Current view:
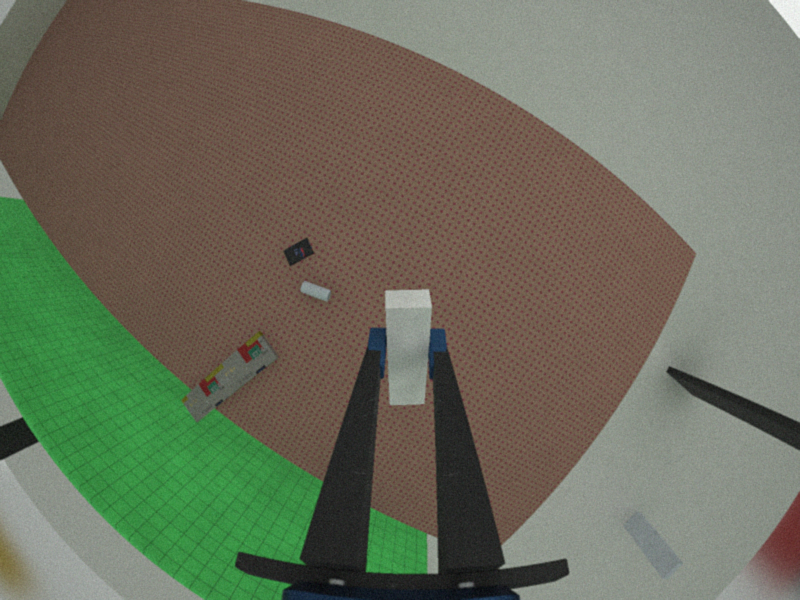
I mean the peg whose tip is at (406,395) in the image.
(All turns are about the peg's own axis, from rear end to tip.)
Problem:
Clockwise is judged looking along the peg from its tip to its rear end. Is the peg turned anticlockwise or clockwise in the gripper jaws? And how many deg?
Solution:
Clockwise, 4 degrees

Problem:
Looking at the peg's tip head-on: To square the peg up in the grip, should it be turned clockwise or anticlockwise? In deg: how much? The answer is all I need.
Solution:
Anticlockwise, 4 degrees
